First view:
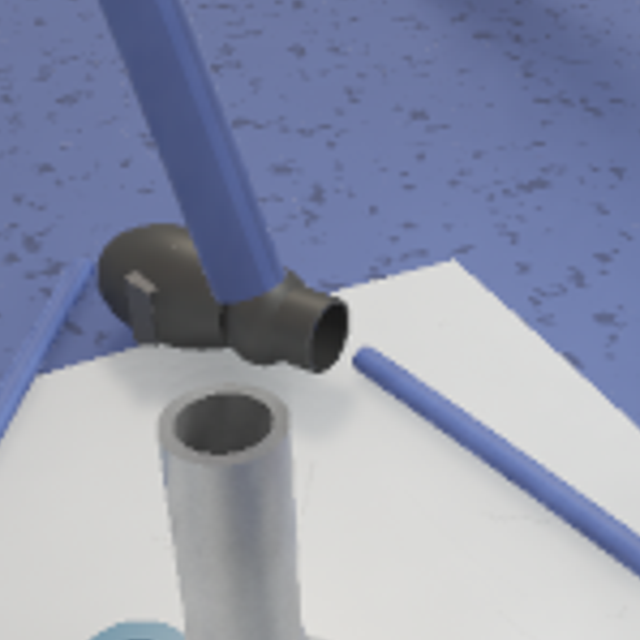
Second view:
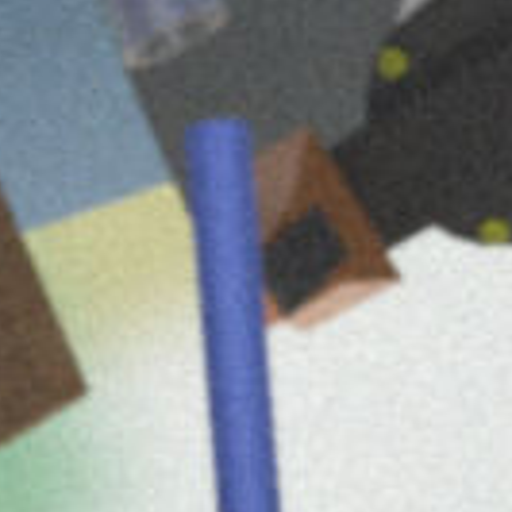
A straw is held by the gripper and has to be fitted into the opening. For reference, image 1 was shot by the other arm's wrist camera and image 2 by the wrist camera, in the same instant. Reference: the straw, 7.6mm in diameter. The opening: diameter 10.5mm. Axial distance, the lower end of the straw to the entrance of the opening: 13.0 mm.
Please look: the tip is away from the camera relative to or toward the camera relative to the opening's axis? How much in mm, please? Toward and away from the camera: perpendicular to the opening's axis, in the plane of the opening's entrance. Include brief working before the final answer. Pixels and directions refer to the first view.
The first view: tip at (249, 285), opening at (223, 422)
The second view: tip at (217, 127), opening at (175, 38)
Let g be the gap along the axis, d the offset away from the first view's camera, and s the offset to the right in the first view
s ≈ 4.0 mm
In the first view it looks 13.6 mm out along the axis: 0.79 g + 0.61 d - 0.01 s = 13.6
In the second view it looks 11.0 mm out along the axis: 0.97 g - 0.2 d - 0.13 s = 11.0
Solving: g = 13.0 mm, d = 5.5 mm
=> away, 5.5 mm
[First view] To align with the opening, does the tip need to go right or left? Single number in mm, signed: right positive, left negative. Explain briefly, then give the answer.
Tip at (249, 285), opening at (223, 422)
Gap along the axis ≈ 13.0 mm
Pushed straight in, it lands at (257, 388)
Its miss has a component of 37.5 px right
Scale that way ≈ 9.49 px/mm
Offset = 37.5 / 9.49 = 4.0 mm
=> -4.0
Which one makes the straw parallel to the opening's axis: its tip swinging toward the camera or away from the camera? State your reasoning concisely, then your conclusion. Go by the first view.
If it were straight, the straw would be seen about 59° from end-on
It's seen about 71° from end-on
Its back end leans 71 - 59 = 12° away from the camera, so its tip points toward the camera
=> away
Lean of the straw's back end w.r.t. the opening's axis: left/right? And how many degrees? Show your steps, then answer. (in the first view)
Tip at (249, 285)
20 mm back along its center line: (180, 102)
If it were straight, that would be at (234, 102)
The difference has a component of 54.3 px left
At about 10.66 px/mm, that's 54.3 / 10.66 = 5.1 mm
Its back end leans asin(5.1 / 20) = 15° that way, so its tip points right
=> left, 15°
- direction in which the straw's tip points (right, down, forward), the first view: [0.34, 0.81, 0.47]
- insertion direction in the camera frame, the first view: [0.09, 0.75, 0.66]
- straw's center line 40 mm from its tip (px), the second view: (245, 472)
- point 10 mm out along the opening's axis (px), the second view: (208, 115)
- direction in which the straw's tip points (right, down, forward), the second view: [-0.08, -1.00, -0.02]
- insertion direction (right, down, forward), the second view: [-0.40, -0.92, -0.01]
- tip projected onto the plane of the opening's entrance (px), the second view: (172, 24)
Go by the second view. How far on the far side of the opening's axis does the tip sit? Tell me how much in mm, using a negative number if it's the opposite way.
-6.7
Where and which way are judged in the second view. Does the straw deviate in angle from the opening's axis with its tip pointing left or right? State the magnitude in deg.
right, 19°
